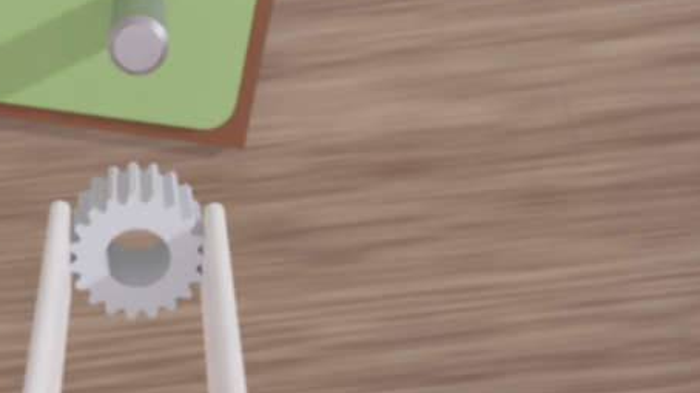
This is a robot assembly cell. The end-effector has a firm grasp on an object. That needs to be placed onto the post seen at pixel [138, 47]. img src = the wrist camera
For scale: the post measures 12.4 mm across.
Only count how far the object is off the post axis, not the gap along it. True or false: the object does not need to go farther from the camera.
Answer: True
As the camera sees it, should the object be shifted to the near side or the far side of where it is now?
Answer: the near side
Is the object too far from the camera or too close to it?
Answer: Too far from the camera, by 36 mm.
